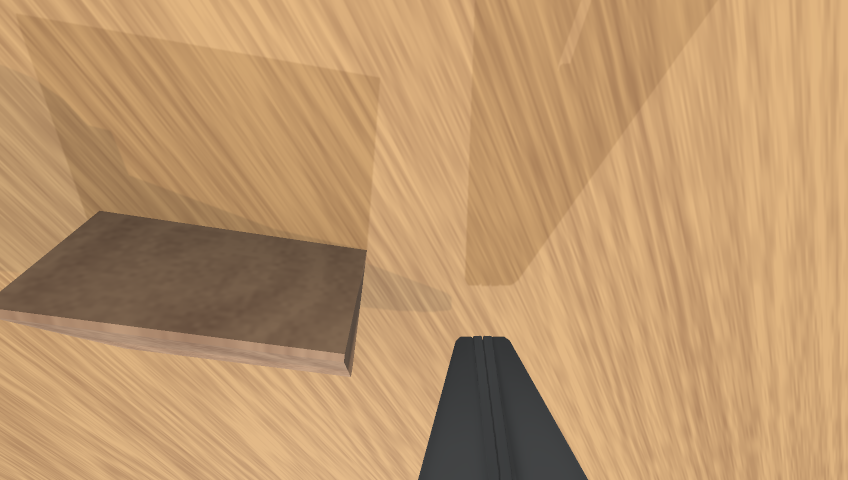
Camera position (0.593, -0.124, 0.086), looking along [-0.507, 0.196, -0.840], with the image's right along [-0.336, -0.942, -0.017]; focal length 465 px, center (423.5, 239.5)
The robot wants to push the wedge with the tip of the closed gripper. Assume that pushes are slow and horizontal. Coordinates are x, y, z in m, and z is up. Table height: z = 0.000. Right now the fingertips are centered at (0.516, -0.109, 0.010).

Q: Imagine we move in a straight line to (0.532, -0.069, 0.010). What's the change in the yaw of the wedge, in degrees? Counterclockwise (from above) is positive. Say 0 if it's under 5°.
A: -8

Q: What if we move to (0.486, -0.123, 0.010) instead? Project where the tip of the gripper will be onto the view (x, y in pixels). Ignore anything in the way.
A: (564, 414)
